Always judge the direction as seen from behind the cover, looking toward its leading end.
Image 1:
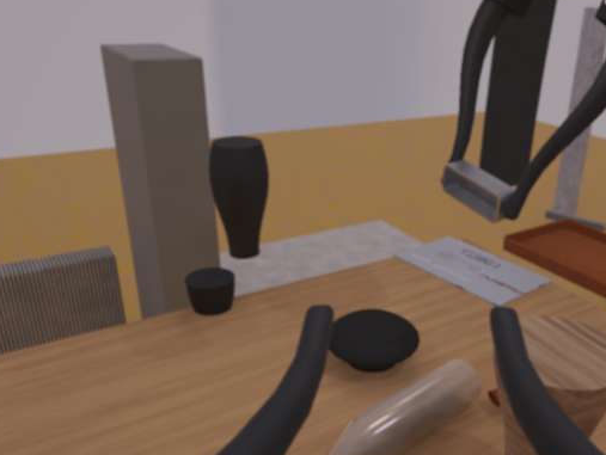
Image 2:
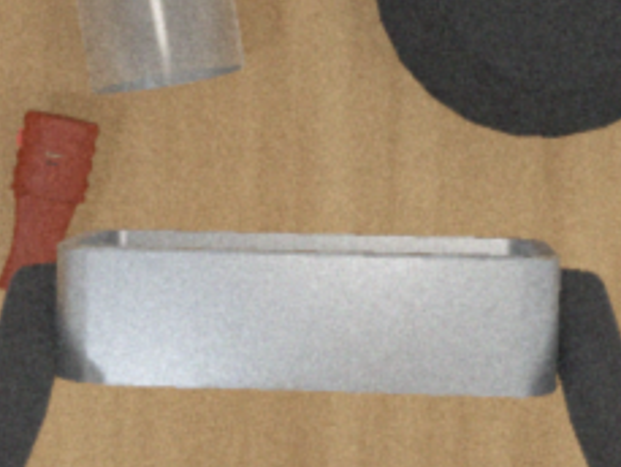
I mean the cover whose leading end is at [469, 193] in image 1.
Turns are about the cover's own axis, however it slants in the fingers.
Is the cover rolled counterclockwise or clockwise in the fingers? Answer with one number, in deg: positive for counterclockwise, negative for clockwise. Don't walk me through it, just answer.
4.7
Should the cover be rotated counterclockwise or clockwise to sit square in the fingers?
Clockwise
